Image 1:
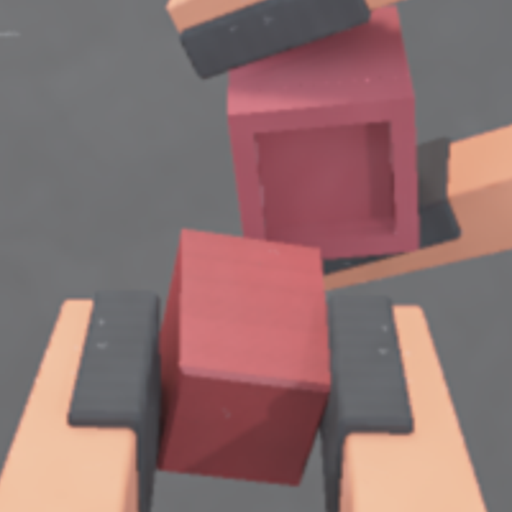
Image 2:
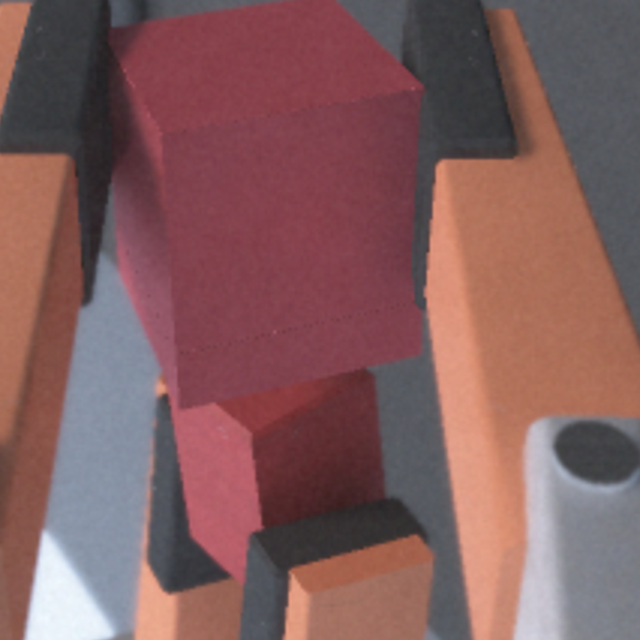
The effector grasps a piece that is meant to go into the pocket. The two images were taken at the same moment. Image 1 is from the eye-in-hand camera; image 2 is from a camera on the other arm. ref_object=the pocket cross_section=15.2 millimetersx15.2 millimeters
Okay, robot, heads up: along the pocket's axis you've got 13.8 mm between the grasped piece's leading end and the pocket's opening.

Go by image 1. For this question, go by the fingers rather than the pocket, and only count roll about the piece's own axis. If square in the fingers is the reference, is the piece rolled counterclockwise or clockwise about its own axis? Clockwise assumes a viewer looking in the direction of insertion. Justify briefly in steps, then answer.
Across its leading end, its midline runs from [176, 279] to [298, 296]
Square in the fingers, that would run from [175, 288] to [299, 287]
So it's rolled about 10° clockwise
Answer: clockwise
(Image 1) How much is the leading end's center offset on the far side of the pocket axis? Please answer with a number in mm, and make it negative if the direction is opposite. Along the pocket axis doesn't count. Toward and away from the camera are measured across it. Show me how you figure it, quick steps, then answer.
Image 1: leading end at [237, 288], pocket at [326, 185]
Image 2: leading end at [267, 369], pocket at [263, 313]
Let g be the gap along the axis, d the offset away from image 1's camera, and s the offset to the right in image 1
s ≈ -10.1 mm
In image 1 it looks 10.2 mm out along the axis: 0.53 g + 0.85 d + 0.06 s = 10.2
In image 2 it looks 5.3 mm out along the axis: 0.83 g - 0.2 d + 0.52 s = 5.3
Solving: g = 13.7 mm, d = 4.2 mm
Answer: 4.2
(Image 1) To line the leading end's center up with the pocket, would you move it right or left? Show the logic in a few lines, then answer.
Leading end at [237, 288], pocket at [326, 185]
Gap along the axis ≈ 13.8 mm
Pushed straight in, it lands at [239, 218]
Its miss has a component of 87.8 px left
Scale that way ≈ 8.71 px/mm
Offset = 87.8 / 8.71 = 10.1 mm
Answer: right
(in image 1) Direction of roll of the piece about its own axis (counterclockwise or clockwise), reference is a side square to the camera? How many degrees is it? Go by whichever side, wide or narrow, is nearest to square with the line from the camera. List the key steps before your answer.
Across its leading end, its midline runs from [176, 279] to [298, 296]
Square to the camera, that would run from [175, 290] to [300, 286]
So it's rolled about 13° clockwise
Answer: 13° clockwise
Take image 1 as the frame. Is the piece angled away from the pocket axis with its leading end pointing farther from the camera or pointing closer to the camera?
closer
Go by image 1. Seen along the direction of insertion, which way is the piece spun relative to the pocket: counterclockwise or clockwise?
It's spun clockwise.
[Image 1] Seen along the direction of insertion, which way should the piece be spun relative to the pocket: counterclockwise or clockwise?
It should be spun counterclockwise.
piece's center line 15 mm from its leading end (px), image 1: [241, 386]
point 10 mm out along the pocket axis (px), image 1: [330, 234]
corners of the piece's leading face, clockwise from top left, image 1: [186, 230], [312, 248], [284, 341], [166, 325]
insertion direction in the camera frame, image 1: [0.02, -0.61, 0.79]
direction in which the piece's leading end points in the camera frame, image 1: [-0.02, -0.66, 0.75]
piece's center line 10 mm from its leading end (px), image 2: [278, 453]
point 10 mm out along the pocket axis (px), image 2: [267, 409]
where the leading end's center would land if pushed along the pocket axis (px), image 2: [263, 245]
